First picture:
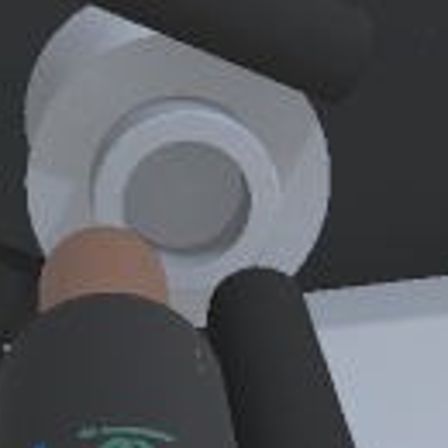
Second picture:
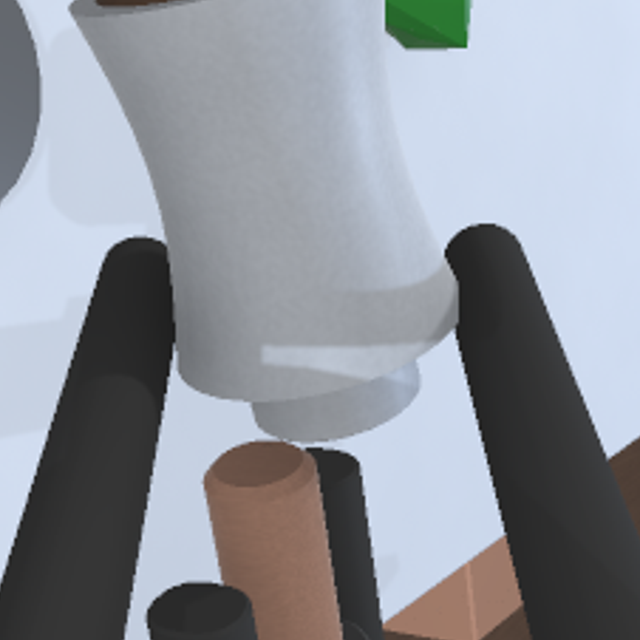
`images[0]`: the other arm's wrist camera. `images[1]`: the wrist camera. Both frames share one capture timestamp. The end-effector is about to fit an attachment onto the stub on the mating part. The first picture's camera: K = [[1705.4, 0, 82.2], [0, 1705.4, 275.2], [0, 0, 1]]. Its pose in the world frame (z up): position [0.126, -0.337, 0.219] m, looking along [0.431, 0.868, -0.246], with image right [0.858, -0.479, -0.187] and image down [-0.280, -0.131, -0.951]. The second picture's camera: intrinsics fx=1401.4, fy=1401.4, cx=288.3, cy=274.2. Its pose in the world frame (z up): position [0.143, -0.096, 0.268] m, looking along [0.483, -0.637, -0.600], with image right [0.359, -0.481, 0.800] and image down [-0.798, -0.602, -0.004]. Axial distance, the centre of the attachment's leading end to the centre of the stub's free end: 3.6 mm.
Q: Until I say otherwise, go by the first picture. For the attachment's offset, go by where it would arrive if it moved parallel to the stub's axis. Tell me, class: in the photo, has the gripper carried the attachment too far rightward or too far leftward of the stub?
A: It has carried it too far rightward.
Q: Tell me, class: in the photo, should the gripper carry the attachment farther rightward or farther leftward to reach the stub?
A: It should carry it farther leftward.
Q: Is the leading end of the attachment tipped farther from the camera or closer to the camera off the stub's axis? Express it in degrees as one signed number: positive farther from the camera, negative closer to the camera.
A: -5.3
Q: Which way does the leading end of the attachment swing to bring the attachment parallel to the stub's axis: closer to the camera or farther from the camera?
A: Farther
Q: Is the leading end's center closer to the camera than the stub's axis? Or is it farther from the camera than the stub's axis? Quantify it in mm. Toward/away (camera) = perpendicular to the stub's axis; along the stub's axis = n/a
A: 5.3 mm closer
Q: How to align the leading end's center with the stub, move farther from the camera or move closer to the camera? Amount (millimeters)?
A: 5.3 mm farther
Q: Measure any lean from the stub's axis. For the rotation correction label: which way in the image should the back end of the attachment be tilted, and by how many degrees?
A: Right, 2.3°
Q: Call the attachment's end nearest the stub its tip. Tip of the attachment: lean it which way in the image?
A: Left
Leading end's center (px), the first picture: [186, 204]
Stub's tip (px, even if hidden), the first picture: [103, 280]
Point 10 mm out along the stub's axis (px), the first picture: [101, 243]
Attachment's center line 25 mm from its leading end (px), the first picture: [165, 150]
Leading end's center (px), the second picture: [337, 399]
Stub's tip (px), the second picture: [257, 462]
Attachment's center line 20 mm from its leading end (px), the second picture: [292, 225]
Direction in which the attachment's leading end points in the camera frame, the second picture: [0.24, 0.90, 0.36]
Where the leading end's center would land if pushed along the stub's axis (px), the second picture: [342, 429]
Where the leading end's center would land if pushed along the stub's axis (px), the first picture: [189, 217]
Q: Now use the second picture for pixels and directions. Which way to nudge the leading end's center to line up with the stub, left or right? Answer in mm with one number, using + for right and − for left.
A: -9.3
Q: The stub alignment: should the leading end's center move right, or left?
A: Left
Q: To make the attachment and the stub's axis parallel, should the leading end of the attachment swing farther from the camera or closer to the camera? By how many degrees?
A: 1.1° farther
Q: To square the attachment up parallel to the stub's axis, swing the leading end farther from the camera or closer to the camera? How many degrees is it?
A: 1.1° farther
